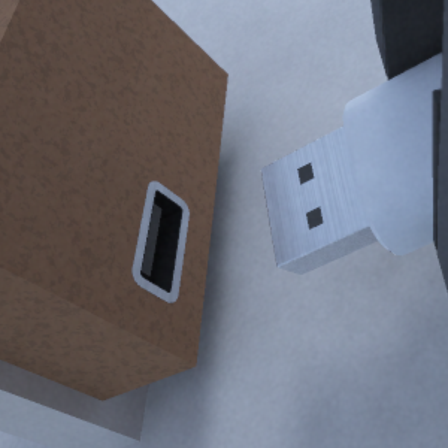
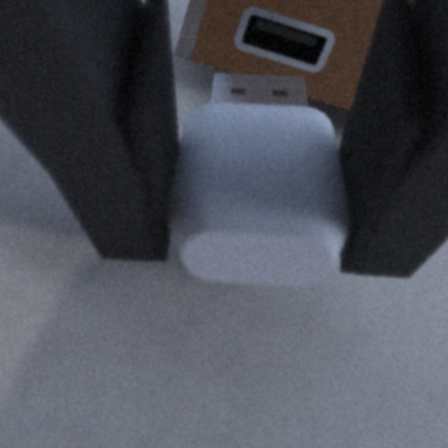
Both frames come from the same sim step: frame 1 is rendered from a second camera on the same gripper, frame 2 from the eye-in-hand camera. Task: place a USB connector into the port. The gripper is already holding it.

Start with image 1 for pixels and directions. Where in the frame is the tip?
(279, 221)
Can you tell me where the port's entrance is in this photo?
(162, 239)
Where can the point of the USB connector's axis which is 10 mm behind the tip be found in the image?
(355, 185)
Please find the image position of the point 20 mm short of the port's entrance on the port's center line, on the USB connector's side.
(304, 176)
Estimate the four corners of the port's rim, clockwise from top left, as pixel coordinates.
(155, 188), (183, 208), (170, 294), (139, 276)
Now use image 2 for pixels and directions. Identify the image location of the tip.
(257, 89)
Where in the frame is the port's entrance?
(284, 40)
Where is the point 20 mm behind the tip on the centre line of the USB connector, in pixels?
(257, 165)
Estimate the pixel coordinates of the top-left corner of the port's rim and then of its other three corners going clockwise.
(250, 13), (328, 37), (316, 66), (240, 42)
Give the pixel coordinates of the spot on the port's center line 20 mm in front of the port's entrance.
(284, 100)
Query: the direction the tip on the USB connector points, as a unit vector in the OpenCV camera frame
[0.09, -0.57, 0.81]
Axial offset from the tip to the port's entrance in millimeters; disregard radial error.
15.6 mm
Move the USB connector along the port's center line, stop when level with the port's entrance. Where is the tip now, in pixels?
(261, 44)
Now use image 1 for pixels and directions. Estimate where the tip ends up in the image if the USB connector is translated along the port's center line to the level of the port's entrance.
(169, 268)
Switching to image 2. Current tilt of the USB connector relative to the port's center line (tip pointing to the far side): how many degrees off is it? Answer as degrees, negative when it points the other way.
2
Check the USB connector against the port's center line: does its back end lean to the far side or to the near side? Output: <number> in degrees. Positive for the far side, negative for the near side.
-2
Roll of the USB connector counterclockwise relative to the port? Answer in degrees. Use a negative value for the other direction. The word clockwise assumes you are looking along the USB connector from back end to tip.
15
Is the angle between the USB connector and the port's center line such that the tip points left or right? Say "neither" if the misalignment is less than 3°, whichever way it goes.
neither
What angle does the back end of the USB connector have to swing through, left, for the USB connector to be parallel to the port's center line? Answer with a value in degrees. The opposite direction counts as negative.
2
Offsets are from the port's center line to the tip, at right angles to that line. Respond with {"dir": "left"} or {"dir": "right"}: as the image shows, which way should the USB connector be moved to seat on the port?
{"dir": "right"}
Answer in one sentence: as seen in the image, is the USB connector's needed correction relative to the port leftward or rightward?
Its needed correction is rightward.
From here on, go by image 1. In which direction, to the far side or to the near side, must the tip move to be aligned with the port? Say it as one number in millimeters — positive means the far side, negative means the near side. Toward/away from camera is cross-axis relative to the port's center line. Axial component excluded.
1.0
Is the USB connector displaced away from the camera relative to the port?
No
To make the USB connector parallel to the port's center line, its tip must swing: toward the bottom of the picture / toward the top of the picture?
Up
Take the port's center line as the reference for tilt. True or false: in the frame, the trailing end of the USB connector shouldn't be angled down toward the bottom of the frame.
False
